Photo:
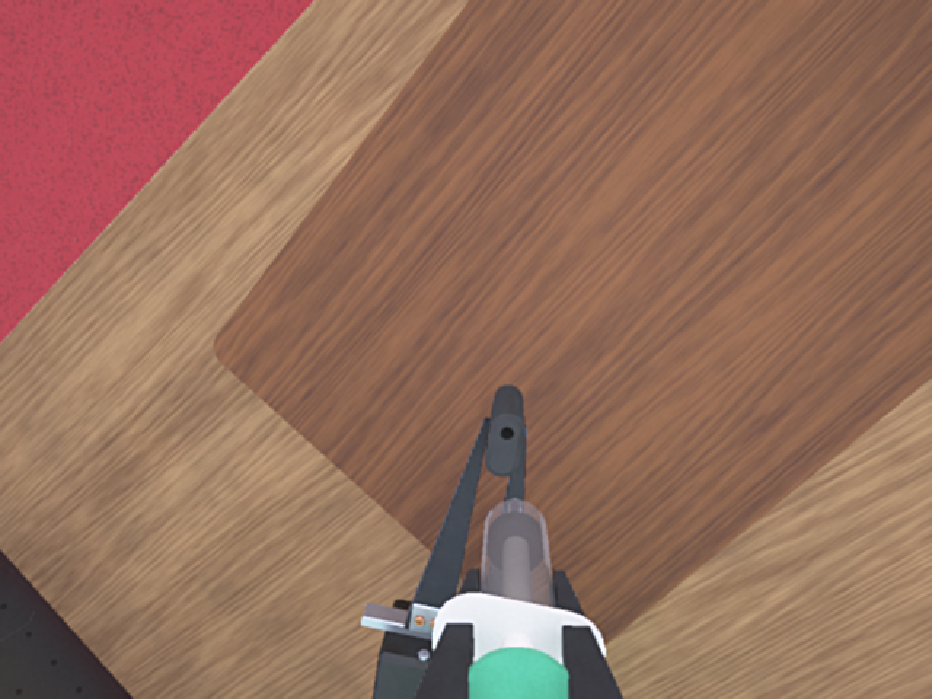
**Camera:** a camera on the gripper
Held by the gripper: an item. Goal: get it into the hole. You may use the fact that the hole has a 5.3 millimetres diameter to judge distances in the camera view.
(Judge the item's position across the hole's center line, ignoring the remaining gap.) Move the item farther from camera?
No
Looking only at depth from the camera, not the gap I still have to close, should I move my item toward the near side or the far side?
Toward the near side.
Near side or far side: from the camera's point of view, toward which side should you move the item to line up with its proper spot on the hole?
Near side
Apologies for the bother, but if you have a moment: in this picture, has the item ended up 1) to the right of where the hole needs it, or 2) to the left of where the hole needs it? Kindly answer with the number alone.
1
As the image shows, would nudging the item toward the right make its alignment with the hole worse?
Yes
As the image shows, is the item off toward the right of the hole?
Yes
